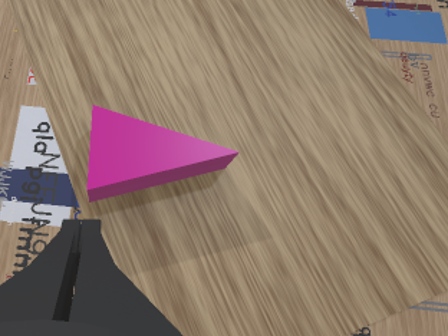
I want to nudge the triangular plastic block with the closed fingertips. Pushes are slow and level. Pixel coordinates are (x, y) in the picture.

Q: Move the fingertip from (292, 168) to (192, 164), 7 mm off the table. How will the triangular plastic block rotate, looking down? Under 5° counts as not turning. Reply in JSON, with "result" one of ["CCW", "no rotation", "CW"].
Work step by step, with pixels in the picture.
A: In the picture, it goes mostly left.
The center of mass is at (137, 156). Projected to the push's height, it's at (136, 161).
The push's line passes through the center of mass.
Pushing left, through the center of mass, slides it with almost no turn.
Answer: {"result": "no rotation"}
